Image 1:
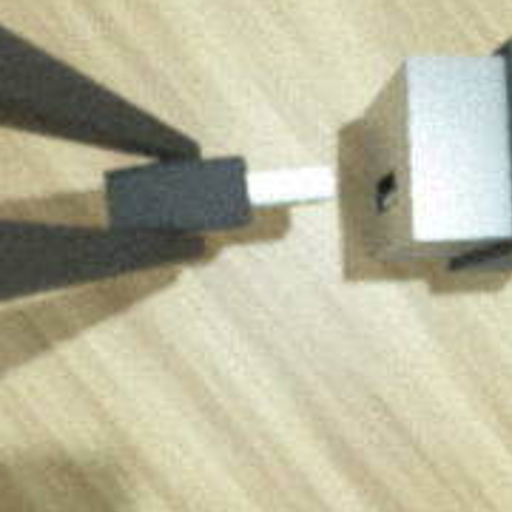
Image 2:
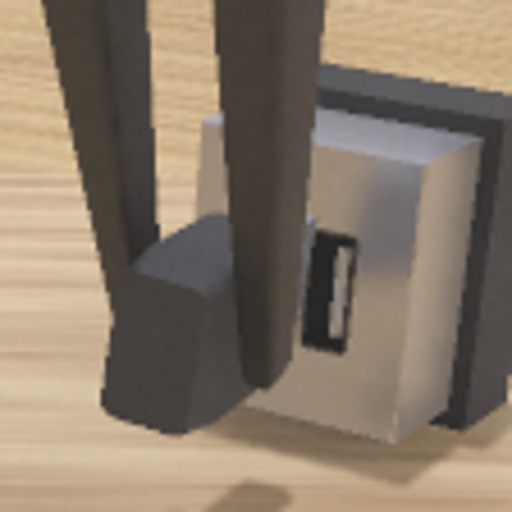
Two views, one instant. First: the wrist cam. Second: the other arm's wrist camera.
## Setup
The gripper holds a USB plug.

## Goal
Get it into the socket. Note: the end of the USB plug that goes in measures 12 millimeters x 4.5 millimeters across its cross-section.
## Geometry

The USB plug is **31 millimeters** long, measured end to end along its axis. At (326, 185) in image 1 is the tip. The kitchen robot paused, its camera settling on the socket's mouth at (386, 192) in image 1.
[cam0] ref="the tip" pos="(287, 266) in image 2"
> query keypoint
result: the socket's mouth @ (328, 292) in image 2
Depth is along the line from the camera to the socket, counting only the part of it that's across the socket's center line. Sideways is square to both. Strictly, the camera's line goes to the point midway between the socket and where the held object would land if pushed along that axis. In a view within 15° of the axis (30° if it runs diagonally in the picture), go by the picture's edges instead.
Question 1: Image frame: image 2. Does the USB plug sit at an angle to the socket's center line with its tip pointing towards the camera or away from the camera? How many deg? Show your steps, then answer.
If it were straight, the USB plug would be seen about 30° from end-on
It's seen about 27° from end-on
Its rear end leans 30 - 27 = 3° towards the camera, so its tip points away from the camera
Answer: 3° away

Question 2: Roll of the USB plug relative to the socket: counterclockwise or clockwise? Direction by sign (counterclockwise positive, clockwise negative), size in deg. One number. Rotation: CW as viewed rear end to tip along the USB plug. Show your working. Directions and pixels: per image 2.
Across its tip, its midline runs from (266, 260) to (308, 272)
Matched to the socket, that would run from (266, 262) to (308, 270)
So it's rolled about 5° clockwise
Answer: -5

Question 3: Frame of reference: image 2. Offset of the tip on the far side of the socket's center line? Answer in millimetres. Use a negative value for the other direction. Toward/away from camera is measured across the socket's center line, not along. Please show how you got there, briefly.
Image 2: tip at (287, 266), socket at (328, 292)
Image 1: tip at (326, 185), socket at (386, 192)
Let g be the gap along the axis, d the offset away from image 2's camera, and s the offset downward in image 2
s ≈ -4.2 mm
In image 2 it looks 2.4 mm out along the axis: 0.48 g + 0.88 d + 0.02 s = 2.4
In image 1 it looks 8.8 mm out along the axis: 0.97 g + 0.17 d + 0.16 s = 8.8
Solving: g = 10.3 mm, d = -2.8 mm
Answer: -2.8

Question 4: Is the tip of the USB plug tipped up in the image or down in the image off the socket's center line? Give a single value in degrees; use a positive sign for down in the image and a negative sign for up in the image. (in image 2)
-3
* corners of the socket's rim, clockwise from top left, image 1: (376, 184), (394, 169), (396, 200), (378, 213)
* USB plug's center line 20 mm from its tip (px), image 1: (190, 198)
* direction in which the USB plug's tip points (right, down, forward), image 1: [0.98, -0.11, 0.17]
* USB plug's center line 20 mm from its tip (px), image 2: (205, 320)
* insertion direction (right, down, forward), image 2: [0.54, -0.29, 0.79]
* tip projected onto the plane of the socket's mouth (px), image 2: (331, 244)
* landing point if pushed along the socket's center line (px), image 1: (393, 185)
